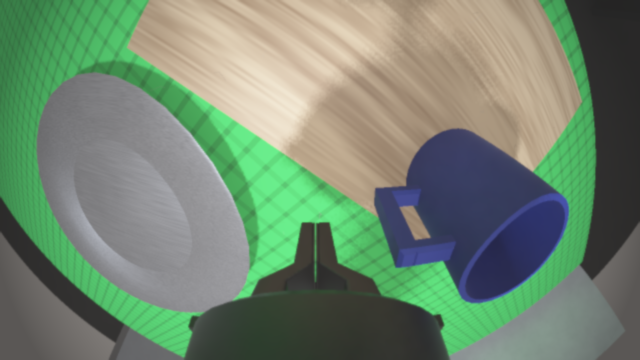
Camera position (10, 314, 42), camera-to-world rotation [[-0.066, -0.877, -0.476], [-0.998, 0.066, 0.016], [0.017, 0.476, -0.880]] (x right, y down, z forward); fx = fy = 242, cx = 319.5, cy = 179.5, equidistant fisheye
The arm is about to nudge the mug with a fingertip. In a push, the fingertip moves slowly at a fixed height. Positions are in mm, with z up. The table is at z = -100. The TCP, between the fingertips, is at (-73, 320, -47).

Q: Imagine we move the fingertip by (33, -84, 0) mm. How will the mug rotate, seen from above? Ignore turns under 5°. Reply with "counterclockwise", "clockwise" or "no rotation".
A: clockwise

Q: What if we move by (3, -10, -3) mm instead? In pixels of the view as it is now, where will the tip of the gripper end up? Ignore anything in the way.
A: (334, 230)

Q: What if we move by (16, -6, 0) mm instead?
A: (325, 213)

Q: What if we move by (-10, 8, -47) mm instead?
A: (304, 205)

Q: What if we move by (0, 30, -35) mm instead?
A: (268, 204)
